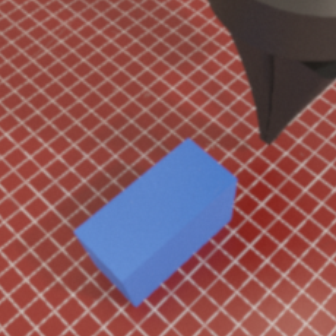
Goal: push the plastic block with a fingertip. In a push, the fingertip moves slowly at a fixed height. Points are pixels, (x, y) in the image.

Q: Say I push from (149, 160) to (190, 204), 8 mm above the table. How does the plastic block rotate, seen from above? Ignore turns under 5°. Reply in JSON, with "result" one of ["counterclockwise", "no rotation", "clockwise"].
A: {"result": "clockwise"}
